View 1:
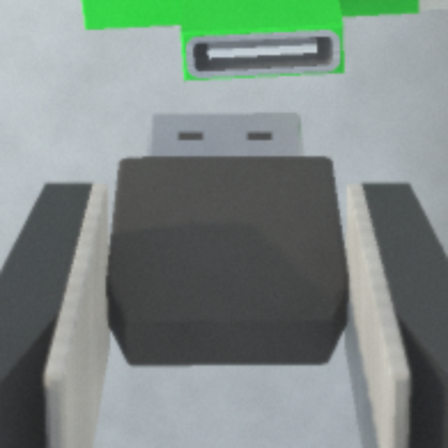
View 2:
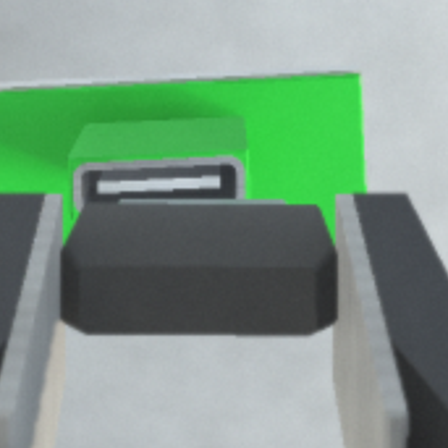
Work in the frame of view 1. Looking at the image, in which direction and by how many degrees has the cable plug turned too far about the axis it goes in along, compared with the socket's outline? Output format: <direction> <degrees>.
clockwise 3

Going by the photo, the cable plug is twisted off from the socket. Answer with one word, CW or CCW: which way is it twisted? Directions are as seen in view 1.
CW

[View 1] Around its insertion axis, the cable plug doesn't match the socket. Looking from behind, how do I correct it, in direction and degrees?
Counter-clockwise by 3°

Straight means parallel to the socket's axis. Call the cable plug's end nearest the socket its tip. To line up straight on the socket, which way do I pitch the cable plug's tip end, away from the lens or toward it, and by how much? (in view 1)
Away from the lens, 2°

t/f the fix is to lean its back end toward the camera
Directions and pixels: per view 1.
true

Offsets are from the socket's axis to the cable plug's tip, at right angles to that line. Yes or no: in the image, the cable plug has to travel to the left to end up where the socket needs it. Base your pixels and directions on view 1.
No

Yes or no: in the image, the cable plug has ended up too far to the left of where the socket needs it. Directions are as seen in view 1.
Yes

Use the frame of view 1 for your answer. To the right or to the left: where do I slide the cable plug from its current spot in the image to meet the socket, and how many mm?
To the right, 5.9 mm
